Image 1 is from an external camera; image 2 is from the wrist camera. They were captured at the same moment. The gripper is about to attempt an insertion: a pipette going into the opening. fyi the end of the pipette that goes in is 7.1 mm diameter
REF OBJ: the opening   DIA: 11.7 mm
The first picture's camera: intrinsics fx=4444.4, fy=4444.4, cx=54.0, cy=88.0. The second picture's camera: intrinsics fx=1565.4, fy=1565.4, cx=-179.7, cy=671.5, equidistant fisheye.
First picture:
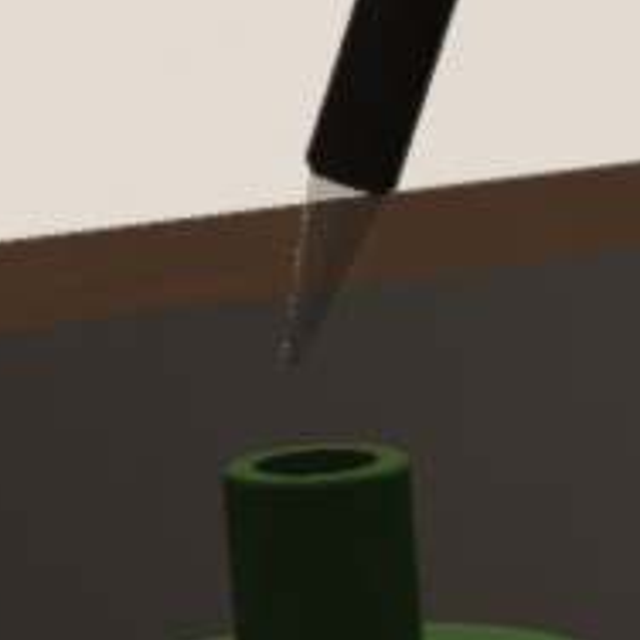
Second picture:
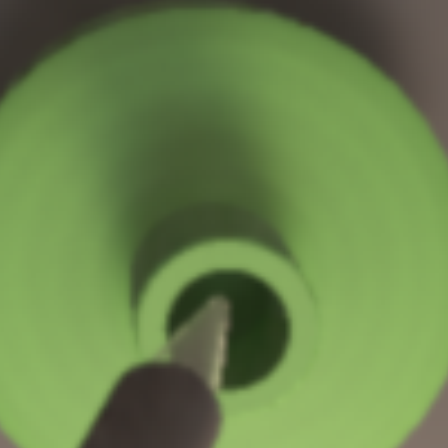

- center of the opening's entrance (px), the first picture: [315, 462]
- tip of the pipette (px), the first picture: [290, 362]
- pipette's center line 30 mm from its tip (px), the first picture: [391, 46]
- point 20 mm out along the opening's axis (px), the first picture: [299, 247]
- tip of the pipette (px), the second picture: [219, 303]
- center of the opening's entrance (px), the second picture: [228, 330]
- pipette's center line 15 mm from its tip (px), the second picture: [176, 391]
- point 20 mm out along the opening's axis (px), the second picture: [248, 395]
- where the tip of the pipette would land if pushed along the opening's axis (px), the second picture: [210, 276]
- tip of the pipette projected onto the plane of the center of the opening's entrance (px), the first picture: [298, 474]
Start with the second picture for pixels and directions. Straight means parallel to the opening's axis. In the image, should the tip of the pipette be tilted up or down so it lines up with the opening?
down
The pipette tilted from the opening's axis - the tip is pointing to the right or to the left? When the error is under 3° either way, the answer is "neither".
right
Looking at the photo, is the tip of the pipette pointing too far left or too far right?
It's pointing too far right.
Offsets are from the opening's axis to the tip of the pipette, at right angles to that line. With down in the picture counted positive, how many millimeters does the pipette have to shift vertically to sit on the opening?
5 mm
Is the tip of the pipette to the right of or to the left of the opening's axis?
left
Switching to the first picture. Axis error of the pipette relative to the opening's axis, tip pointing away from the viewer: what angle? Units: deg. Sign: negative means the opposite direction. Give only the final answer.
-1
